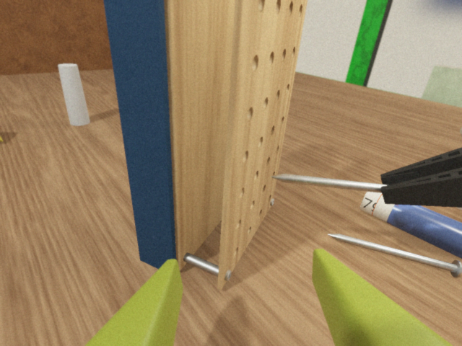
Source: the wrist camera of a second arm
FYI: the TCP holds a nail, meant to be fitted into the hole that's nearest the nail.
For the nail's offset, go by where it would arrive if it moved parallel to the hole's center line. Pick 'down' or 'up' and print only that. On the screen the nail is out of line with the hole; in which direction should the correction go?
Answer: down
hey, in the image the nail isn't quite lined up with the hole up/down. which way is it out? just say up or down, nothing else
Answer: up
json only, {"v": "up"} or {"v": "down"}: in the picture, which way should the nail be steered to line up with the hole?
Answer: {"v": "down"}
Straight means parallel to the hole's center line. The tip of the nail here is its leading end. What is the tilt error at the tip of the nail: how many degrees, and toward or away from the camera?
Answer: 18.2° toward the camera
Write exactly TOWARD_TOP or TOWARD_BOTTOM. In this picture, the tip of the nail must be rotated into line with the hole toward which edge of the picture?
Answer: TOWARD_TOP
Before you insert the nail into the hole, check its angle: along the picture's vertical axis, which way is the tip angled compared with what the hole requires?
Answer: Down
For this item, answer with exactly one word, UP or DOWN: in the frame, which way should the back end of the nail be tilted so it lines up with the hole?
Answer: DOWN
